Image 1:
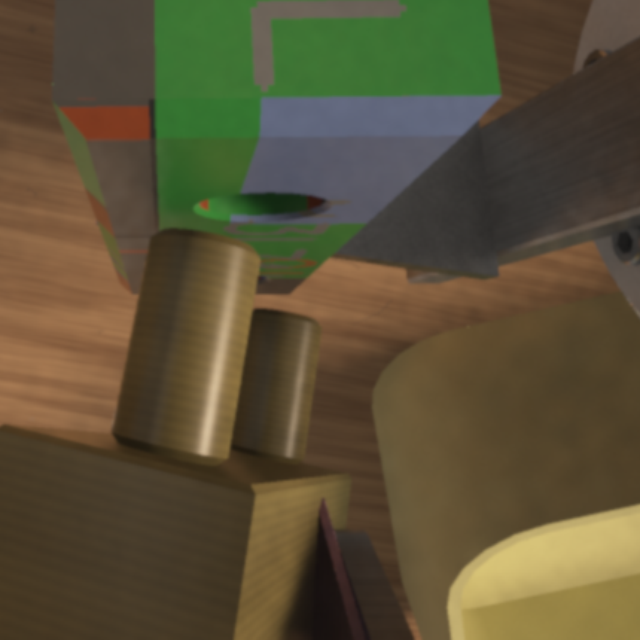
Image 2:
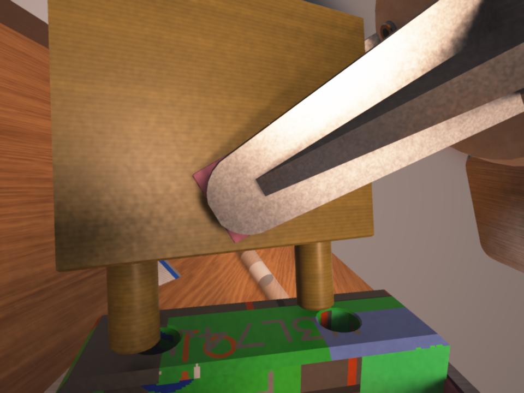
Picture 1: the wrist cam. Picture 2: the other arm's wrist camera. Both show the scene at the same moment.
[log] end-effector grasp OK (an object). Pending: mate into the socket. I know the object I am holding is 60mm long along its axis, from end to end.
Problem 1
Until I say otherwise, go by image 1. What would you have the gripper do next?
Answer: Swing the object's tail end 12 deg to the right, pivoting on its leading end. Roll it 16 deg clockwise, as seen from its tail end. Move the object 1.0 mm to the left and 3.2 mm toward the viewer. Then guide it straight in.

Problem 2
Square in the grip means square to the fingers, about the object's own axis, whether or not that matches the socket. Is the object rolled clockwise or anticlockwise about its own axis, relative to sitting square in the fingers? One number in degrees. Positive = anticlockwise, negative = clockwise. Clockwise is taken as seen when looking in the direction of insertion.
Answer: 16
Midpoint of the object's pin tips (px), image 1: (254, 285)
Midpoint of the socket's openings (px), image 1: (240, 252)
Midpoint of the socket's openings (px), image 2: (252, 328)
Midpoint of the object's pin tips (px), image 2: (237, 322)
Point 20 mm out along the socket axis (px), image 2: (251, 229)
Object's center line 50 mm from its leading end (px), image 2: (226, 60)
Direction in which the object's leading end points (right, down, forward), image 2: [0.04, 1.00, -0.02]
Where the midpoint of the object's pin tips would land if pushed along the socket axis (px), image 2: (237, 334)
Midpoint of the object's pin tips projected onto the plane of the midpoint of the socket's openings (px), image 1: (252, 258)

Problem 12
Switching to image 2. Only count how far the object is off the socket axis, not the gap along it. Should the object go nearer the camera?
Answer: No

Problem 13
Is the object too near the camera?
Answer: Yes
